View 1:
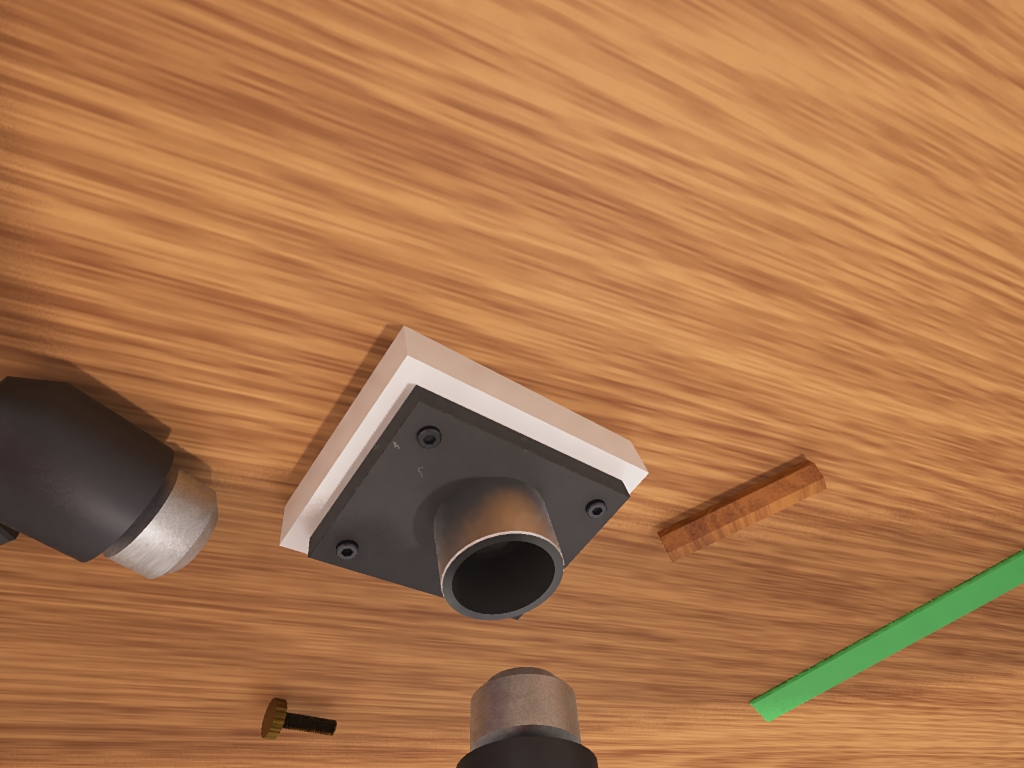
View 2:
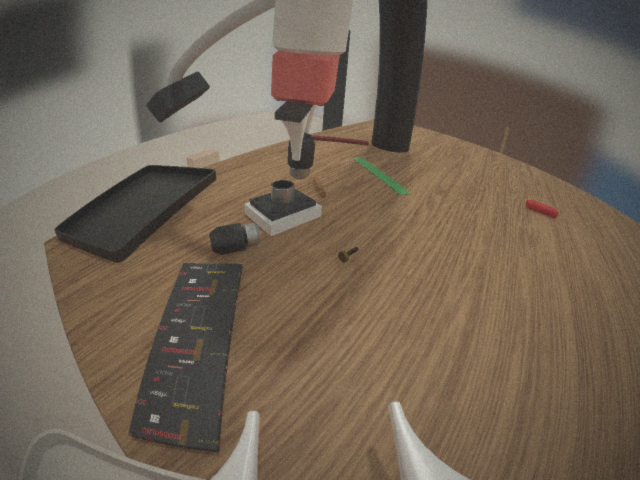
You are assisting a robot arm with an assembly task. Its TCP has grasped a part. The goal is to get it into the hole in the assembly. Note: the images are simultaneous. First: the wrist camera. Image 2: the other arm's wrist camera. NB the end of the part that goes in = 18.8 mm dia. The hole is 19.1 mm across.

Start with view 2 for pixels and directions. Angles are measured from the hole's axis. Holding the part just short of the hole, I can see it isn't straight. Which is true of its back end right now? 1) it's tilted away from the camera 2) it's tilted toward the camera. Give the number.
2

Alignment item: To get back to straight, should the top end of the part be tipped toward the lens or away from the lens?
The top end should be tipped 10° away from the lens.

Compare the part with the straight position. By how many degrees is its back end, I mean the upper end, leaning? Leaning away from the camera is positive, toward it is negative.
-10°

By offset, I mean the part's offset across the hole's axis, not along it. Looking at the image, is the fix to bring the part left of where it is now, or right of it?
The fix is to bring it left.

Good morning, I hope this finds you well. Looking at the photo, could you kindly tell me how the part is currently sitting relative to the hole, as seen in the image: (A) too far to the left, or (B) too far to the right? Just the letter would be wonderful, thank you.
B

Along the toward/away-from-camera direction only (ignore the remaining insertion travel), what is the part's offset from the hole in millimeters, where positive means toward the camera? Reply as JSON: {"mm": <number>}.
{"mm": 4.0}

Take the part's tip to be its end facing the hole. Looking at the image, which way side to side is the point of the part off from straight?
Left

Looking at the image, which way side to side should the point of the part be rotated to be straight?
Right

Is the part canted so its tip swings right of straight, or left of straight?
Left
